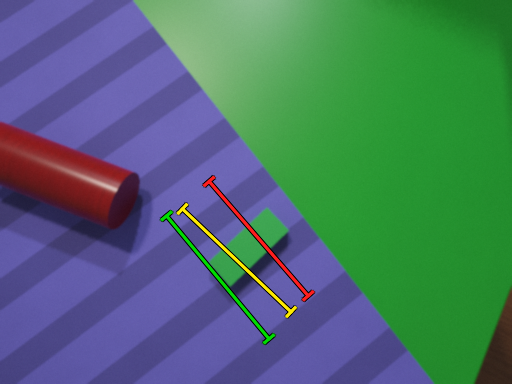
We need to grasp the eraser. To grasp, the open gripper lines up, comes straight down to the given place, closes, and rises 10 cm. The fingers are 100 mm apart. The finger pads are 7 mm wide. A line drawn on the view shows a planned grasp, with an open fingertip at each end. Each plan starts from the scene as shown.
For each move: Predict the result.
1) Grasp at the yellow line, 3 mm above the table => It's held firmly, and lifts cleanly.
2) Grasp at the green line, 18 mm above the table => The fingers miss it, and close on air.
